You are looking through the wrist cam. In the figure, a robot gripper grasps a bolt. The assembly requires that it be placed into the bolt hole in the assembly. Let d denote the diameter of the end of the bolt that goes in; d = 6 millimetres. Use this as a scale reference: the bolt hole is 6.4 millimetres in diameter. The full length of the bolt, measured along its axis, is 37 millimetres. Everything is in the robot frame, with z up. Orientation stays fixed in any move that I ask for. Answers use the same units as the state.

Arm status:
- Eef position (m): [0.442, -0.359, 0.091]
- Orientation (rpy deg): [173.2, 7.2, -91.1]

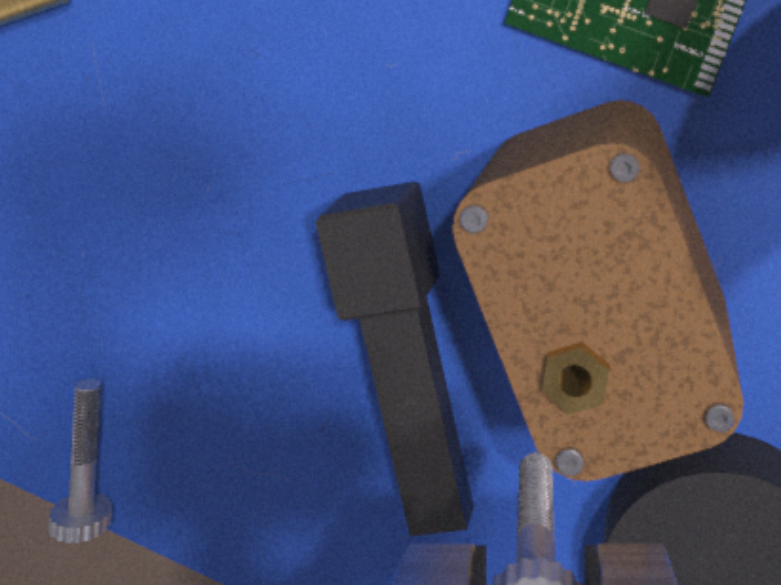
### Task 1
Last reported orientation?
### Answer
[173.2, 7.2, -91.1]
